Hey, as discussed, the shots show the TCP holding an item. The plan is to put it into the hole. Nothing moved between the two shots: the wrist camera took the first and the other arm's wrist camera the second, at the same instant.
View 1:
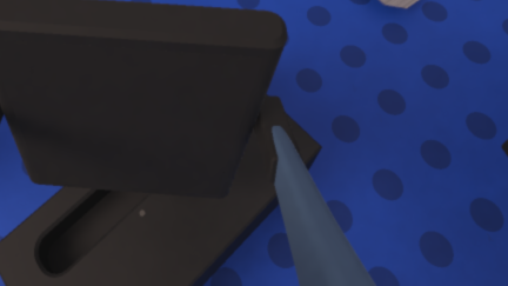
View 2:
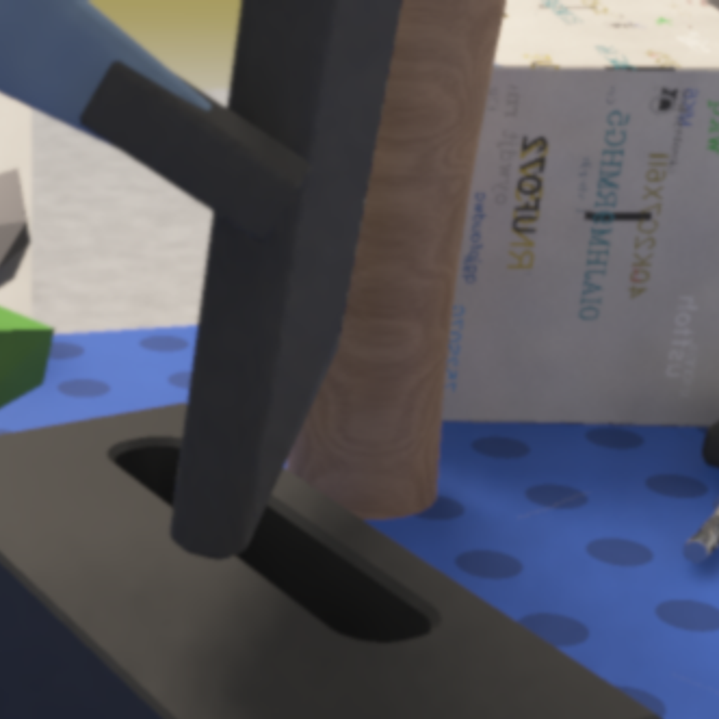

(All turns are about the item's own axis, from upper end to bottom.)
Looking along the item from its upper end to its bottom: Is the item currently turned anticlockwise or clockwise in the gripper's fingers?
clockwise
